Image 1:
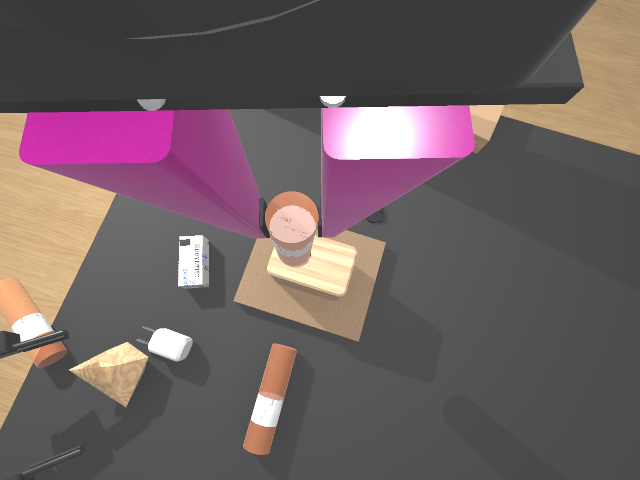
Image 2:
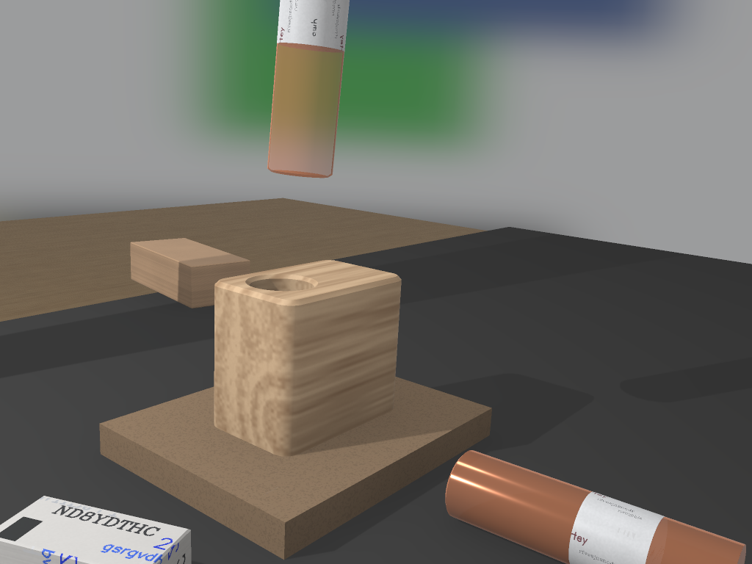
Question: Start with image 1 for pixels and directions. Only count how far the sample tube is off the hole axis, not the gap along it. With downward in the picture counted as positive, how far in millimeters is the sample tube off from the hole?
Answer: +6.7 mm
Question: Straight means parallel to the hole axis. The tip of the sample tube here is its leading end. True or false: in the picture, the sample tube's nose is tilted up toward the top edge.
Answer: True
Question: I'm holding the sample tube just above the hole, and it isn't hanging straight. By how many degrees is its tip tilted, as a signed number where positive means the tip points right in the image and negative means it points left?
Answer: -2°
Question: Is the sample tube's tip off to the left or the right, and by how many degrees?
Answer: The left, 2°
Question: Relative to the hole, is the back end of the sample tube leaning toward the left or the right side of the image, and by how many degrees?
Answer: Toward the right side, 2 degrees
